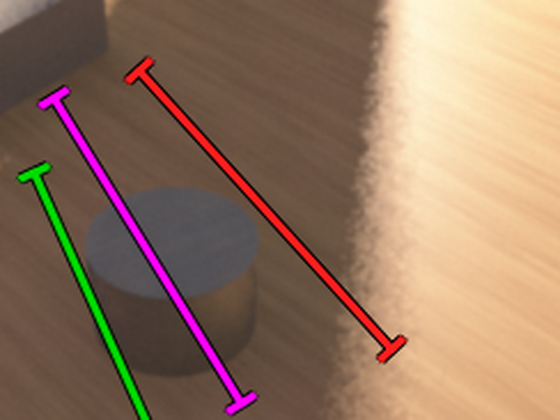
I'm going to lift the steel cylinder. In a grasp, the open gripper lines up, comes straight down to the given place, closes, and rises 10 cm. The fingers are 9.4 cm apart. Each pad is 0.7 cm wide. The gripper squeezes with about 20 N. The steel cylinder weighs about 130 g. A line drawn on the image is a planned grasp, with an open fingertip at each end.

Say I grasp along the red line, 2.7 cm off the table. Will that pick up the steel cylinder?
No
